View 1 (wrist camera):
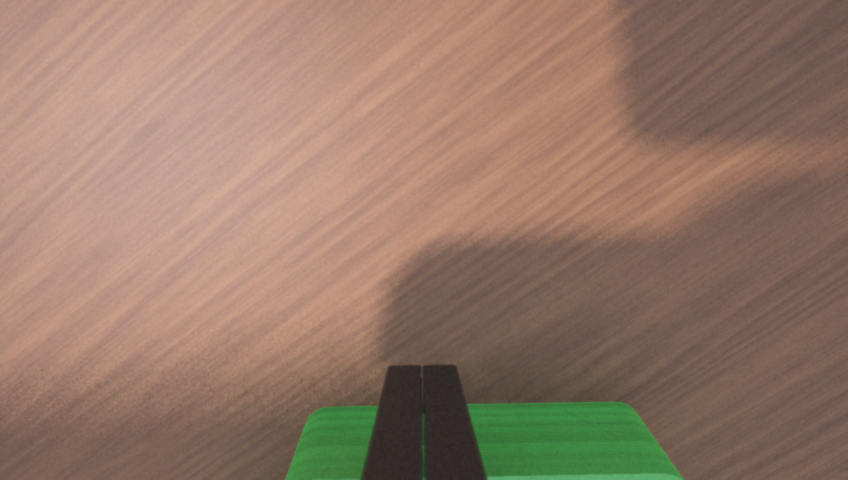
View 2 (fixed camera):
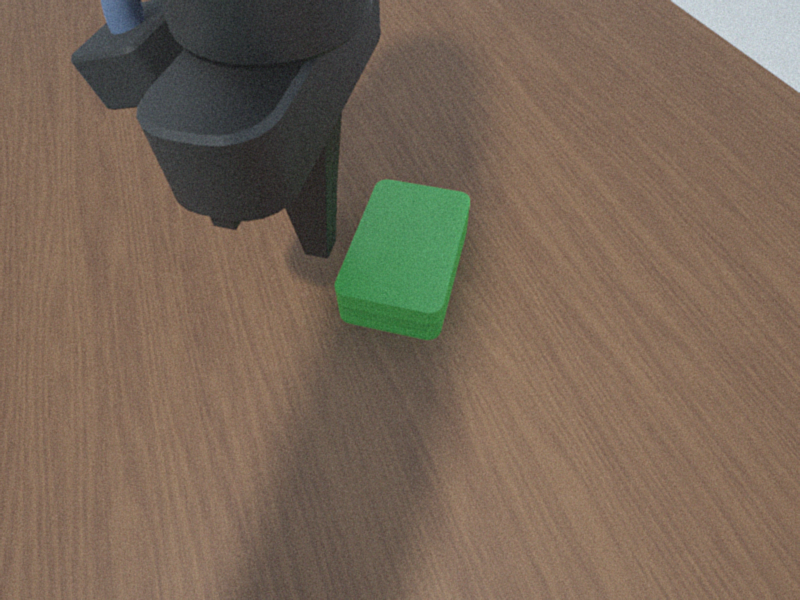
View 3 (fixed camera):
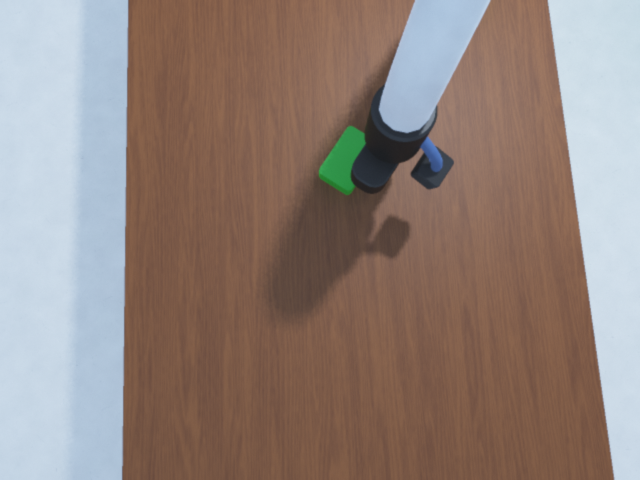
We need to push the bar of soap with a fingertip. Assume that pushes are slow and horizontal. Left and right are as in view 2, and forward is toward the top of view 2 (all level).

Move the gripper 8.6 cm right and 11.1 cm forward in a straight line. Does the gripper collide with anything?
Yes
